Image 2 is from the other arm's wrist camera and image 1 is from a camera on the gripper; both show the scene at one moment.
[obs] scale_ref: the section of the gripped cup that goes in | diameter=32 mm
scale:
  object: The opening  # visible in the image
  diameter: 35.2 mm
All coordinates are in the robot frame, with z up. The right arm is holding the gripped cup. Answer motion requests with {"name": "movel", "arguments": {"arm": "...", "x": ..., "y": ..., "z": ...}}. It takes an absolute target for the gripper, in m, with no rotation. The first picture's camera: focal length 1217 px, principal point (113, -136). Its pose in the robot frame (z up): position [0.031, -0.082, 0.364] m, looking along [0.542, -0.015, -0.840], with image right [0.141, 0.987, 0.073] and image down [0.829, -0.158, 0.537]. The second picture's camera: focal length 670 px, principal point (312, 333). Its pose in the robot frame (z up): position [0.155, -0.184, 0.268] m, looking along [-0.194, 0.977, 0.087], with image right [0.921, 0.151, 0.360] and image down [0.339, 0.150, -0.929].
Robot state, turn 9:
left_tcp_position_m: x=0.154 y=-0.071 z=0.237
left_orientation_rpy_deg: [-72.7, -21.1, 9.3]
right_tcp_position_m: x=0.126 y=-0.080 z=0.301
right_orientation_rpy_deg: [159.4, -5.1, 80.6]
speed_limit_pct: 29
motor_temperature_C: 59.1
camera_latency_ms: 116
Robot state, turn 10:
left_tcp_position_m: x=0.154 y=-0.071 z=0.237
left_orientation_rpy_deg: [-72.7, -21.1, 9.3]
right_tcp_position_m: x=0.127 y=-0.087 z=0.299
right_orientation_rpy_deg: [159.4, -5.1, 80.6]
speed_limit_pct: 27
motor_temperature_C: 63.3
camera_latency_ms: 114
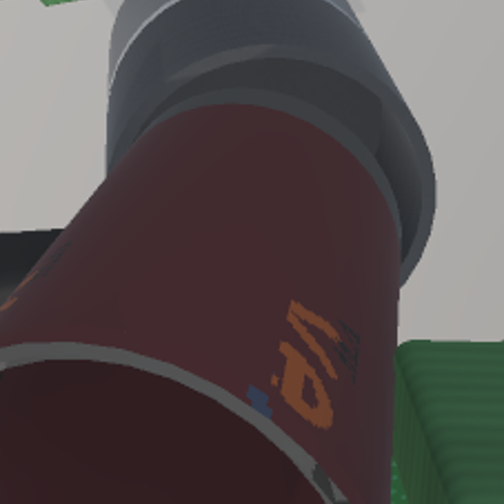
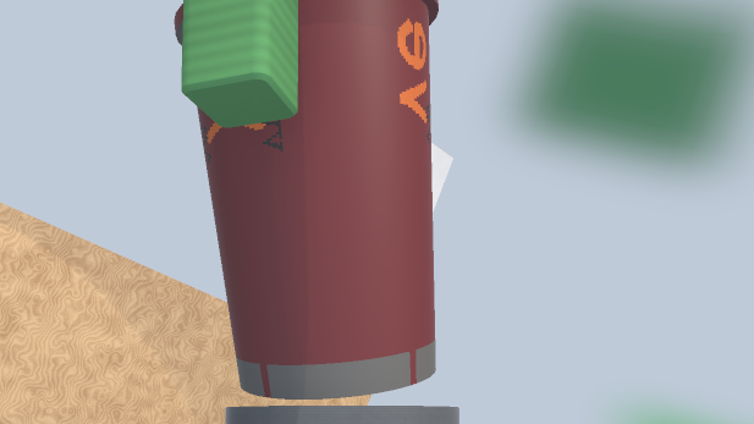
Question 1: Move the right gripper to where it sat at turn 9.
{"name": "movel", "arguments": {"arm": "right", "x": 0.126, "y": -0.080, "z": 0.301}}

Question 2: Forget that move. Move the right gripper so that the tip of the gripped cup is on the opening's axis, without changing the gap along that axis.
{"name": "movel", "arguments": {"arm": "right", "x": 0.127, "y": -0.085, "z": 0.299}}

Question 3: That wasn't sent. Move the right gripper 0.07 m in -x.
{"name": "movel", "arguments": {"arm": "right", "x": 0.057, "y": -0.087, "z": 0.299}}
